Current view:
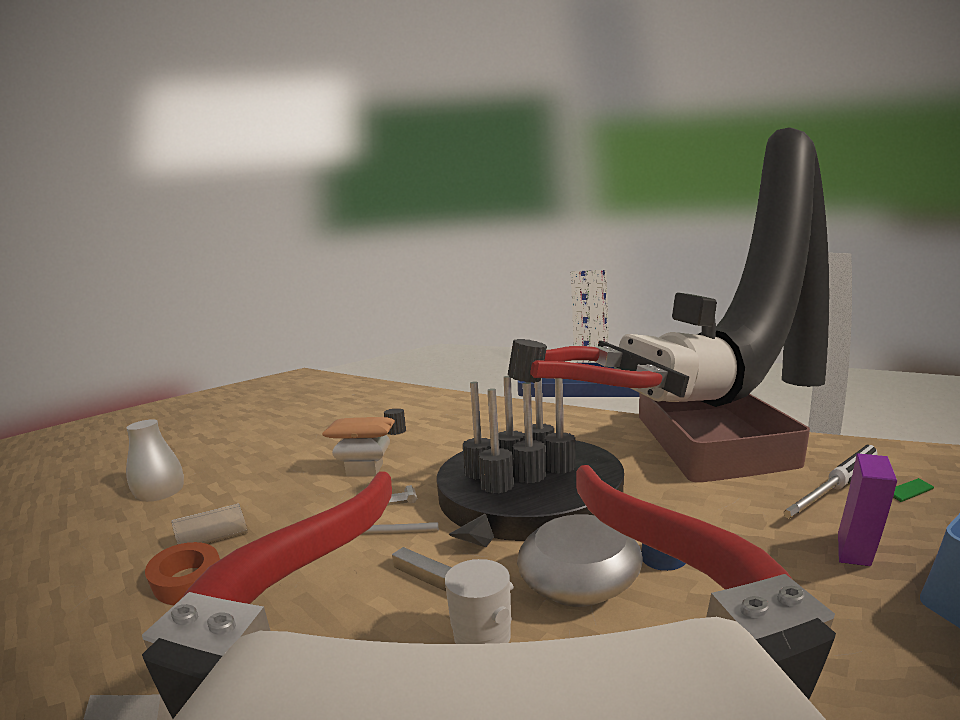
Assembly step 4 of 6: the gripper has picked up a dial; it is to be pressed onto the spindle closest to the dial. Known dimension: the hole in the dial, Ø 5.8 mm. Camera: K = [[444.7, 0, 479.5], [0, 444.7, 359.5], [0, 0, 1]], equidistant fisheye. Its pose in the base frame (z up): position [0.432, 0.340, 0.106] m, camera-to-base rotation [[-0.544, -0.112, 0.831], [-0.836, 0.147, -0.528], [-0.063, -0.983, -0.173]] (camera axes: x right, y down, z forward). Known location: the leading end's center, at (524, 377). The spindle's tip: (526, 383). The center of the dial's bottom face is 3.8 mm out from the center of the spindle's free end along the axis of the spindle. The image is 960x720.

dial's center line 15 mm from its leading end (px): (527, 355)
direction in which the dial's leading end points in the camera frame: [-0.15, 0.96, 0.25]
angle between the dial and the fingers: 90 degrees
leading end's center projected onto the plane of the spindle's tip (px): (524, 382)
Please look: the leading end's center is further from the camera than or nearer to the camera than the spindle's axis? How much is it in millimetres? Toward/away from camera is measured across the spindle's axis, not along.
Hard to tell from this view: somewhere between 8 mm nearer and 5 mm further. I'd look again from closer, or from another side.
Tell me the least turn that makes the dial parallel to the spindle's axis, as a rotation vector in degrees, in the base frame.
[-8, 10, 0]
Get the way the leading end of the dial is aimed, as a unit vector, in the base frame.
[0.18, 0.13, -0.98]
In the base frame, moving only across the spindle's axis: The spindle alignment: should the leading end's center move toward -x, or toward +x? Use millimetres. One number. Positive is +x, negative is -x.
-2
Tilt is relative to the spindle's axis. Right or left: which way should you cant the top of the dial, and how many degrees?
Left, 12 degrees
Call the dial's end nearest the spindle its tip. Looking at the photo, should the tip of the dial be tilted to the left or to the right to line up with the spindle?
To the right.
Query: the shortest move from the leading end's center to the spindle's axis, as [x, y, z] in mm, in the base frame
[-1.8, -0.5, 0.0]
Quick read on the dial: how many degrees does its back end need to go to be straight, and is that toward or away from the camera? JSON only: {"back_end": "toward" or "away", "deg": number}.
{"back_end": "away", "deg": 3}
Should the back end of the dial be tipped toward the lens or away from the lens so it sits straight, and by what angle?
Away from the lens, 3°
